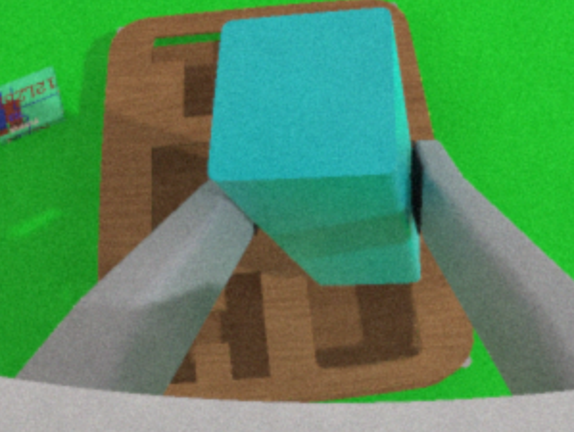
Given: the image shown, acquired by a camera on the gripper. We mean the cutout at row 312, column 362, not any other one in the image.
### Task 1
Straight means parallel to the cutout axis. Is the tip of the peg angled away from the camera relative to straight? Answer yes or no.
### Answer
yes
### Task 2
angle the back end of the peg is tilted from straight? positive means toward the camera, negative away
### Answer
+7°
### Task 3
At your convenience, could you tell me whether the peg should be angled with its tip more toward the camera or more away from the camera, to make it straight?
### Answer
Toward
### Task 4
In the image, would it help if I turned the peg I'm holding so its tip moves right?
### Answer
No
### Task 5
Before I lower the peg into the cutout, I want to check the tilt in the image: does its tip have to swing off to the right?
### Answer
No
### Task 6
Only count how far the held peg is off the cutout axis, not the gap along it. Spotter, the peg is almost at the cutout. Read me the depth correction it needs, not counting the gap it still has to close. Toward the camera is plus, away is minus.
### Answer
+23.1 mm
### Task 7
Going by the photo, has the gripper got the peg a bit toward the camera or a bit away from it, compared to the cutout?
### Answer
A bit away from the camera, 23.1 mm.
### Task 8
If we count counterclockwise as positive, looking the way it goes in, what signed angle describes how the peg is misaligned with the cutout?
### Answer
-8°
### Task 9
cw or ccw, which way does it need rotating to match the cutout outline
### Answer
ccw
